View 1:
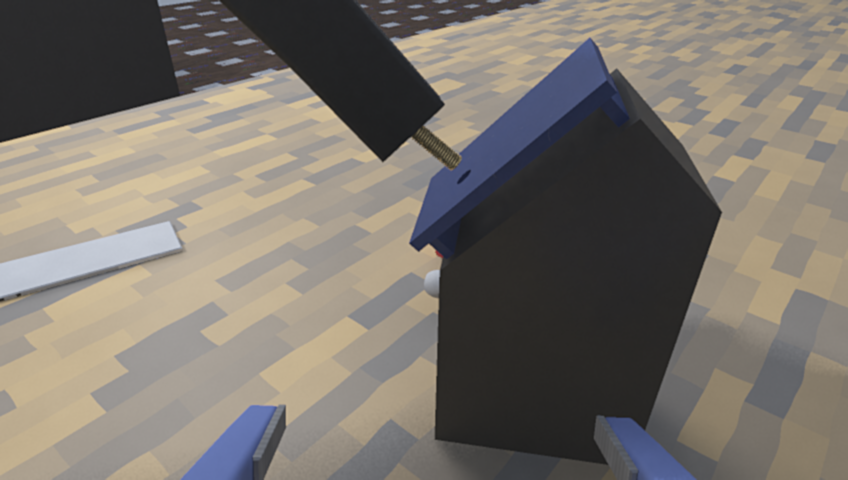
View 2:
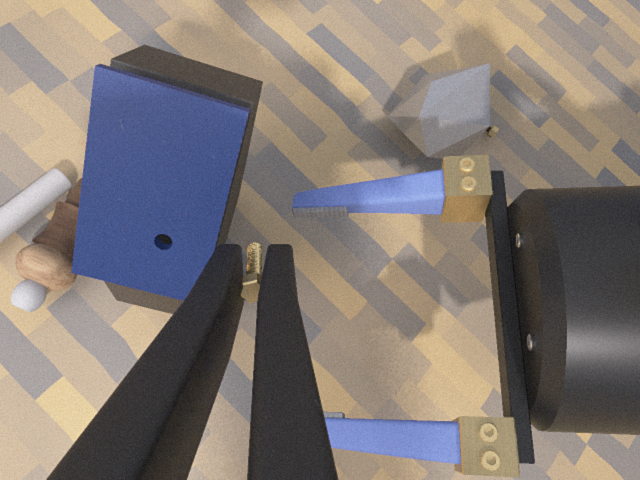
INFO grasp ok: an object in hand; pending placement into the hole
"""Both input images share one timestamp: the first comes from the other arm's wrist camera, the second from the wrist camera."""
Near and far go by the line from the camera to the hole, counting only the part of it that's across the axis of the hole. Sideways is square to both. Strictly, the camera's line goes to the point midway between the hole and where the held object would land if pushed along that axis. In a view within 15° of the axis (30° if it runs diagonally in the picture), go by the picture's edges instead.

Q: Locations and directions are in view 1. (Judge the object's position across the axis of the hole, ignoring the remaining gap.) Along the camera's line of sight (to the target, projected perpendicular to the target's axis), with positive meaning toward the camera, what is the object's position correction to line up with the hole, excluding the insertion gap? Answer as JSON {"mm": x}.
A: {"mm": -28}
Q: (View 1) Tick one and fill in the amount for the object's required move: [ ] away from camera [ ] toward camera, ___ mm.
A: Away from camera, 28 mm
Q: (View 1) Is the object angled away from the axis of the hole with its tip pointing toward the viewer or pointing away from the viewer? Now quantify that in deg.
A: away, 4 degrees
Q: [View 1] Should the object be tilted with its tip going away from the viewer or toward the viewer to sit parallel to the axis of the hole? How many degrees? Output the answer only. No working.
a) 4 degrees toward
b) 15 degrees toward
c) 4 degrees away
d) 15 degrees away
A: a
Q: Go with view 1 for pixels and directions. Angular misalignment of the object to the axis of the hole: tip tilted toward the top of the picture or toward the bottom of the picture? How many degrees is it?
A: up, 4 degrees
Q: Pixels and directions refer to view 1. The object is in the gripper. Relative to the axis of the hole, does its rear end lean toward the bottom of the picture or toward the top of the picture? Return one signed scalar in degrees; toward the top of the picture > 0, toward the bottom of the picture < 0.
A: -4
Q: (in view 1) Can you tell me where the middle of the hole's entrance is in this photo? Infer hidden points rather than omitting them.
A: [463, 176]
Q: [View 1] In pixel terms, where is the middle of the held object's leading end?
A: [456, 163]
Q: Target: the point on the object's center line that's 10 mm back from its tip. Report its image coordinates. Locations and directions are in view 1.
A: [421, 135]
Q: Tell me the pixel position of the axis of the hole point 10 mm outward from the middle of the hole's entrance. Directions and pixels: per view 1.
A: [437, 151]
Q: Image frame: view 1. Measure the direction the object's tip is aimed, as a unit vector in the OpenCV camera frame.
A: [0.76, 0.56, 0.33]
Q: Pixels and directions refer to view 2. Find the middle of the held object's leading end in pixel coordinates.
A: [254, 248]
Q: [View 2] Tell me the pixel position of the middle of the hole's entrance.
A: [163, 242]
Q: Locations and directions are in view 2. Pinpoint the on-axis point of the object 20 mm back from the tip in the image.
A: [253, 292]
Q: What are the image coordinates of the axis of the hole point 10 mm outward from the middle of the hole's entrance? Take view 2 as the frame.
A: [153, 258]
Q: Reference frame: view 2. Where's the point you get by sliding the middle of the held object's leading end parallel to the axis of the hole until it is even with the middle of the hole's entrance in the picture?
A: [258, 230]
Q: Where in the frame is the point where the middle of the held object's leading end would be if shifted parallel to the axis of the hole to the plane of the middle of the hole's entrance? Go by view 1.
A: [489, 195]
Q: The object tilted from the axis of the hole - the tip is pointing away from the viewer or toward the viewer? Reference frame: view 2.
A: toward
